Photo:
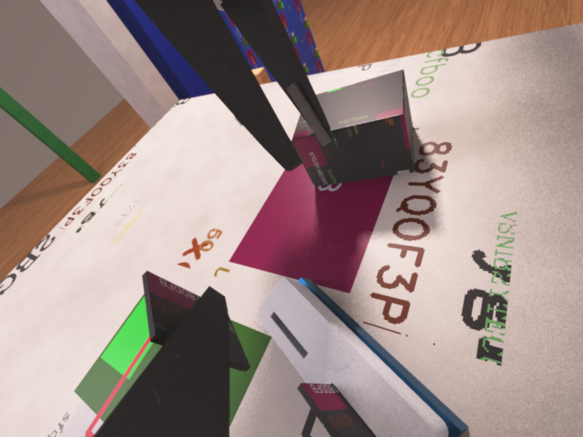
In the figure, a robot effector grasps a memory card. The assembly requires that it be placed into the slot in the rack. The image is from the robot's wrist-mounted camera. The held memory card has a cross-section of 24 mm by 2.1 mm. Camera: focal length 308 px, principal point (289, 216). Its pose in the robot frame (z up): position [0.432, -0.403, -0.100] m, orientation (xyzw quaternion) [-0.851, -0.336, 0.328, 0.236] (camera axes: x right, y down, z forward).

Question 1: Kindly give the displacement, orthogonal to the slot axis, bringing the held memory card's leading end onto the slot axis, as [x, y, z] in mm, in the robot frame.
[-7.7, 0.9, 0.3]
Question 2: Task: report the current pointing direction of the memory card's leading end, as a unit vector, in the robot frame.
[0.09, 0.17, -0.98]
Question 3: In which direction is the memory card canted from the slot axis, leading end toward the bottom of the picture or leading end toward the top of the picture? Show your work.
Leading end at (235, 338)
30 mm back along its center line: (154, 304)
If it were straight, that would be at (147, 322)
The difference has a component of 19.0 px toward the top of the picture
At about 4.37 px/mm, that's 19.0 / 4.37 = 4.3 mm
Its rear end leans asin(4.3 / 30) = 8° that way, so its leading end points toward the bottom of the picture
=> down
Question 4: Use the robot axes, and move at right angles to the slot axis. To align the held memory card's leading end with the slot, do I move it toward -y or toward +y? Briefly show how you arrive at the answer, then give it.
Move toward the bottom of the picture ≈ -4.9 mm, along [0.54, -0.81, -0.24]
Move away from the viewer ≈ 6.0 mm, along [-0.84, -0.52, -0.15]
y: -4.9 × -0.81 + 6.0 × -0.52 = 0.8 mm
=> +y
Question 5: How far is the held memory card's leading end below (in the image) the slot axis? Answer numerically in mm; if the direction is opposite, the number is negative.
4.9
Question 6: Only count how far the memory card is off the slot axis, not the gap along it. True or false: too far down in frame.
True
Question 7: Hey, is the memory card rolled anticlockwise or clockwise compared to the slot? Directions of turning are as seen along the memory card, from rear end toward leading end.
clockwise
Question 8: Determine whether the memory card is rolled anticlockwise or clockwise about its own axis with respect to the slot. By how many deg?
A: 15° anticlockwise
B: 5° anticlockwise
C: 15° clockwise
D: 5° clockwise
D
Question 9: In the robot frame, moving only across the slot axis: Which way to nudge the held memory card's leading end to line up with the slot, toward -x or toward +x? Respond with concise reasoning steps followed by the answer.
Move toward the bottom of the picture ≈ -4.9 mm, along [0.54, -0.81, -0.24]
Move away from the viewer ≈ 6.0 mm, along [-0.84, -0.52, -0.15]
x: -4.9 × 0.54 + 6.0 × -0.84 = -7.7 mm
=> -x
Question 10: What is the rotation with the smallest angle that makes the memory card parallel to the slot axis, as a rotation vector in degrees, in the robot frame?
[7, 5, 1]
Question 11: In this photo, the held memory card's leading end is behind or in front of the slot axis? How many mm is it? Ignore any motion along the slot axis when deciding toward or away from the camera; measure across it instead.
6.0 mm in front
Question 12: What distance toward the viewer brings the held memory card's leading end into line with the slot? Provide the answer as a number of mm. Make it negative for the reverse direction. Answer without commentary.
-6.0
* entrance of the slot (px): (287, 333)
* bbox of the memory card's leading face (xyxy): [222, 309, 251, 372]
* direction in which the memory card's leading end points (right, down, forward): [0.57, 0.53, 0.63]
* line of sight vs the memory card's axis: 47°
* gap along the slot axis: 33.7 mm
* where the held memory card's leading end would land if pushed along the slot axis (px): (297, 349)
